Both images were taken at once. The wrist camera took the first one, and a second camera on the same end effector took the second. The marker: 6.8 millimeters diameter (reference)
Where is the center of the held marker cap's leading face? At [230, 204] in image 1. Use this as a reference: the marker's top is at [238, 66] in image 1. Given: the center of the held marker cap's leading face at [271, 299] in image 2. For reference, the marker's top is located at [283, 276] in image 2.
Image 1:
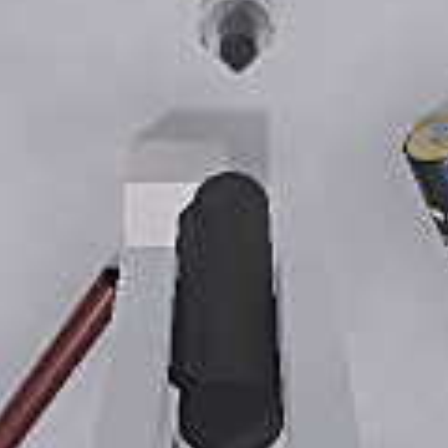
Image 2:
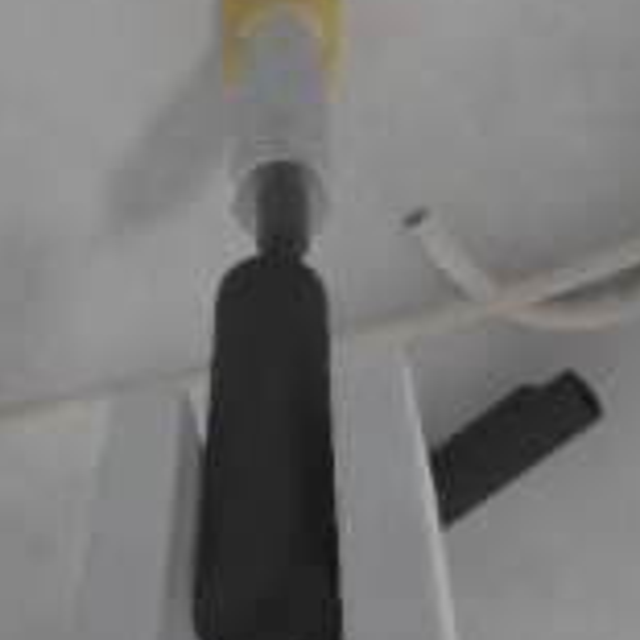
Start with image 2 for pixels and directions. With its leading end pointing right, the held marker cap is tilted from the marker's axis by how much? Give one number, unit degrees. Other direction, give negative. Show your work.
Leading end at [271, 299]
30 mm back along its center line: [270, 522]
If it were straight, that would be at [271, 529]
The difference has a component of 1.1 px left
At about 13.42 px/mm, that's 1.1 / 13.42 = 0.1 mm
Its back end leans asin(0.1 / 30) = 0° that way
So: 0
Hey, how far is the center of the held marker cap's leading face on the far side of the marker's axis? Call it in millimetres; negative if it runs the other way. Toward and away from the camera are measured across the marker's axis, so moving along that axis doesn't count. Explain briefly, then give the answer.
Image 2: leading end at [271, 299], marker at [283, 276]
Image 1: leading end at [230, 204], marker at [238, 66]
Let g be the gap along the axis, d the offset away from image 2's camera, and s the offset to the right in image 2
s ≈ -1.3 mm
In image 2 it looks 2.2 mm out along the axis: 0.55 g + 0.83 d + 0.01 s = 2.2
In image 1 it looks 18.7 mm out along the axis: 0.39 g - 0.9 d - 0.22 s = 18.7
Solving: g = 21.1 mm, d = -11.3 mm
So: -11.3
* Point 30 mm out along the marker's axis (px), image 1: [240, 160]
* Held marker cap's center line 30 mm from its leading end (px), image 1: [230, 355]
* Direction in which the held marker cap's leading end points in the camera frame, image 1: [0.00, -0.40, 0.92]
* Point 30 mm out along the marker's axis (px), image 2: [286, 457]
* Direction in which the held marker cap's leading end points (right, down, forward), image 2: [-0.01, -0.42, 0.91]
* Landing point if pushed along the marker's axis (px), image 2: [271, 187]
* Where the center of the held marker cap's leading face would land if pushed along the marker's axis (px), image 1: [230, 134]
